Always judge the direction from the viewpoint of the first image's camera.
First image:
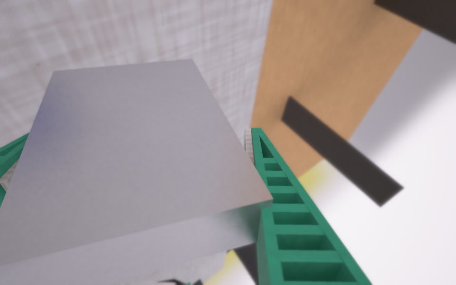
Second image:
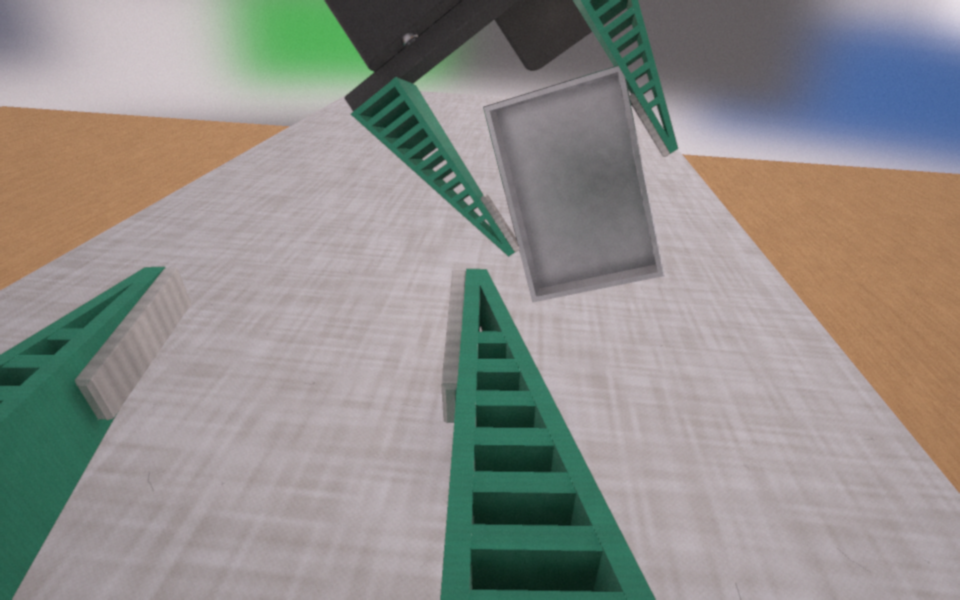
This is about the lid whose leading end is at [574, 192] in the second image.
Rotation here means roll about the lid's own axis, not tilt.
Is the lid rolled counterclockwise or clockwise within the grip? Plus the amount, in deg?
19° counterclockwise
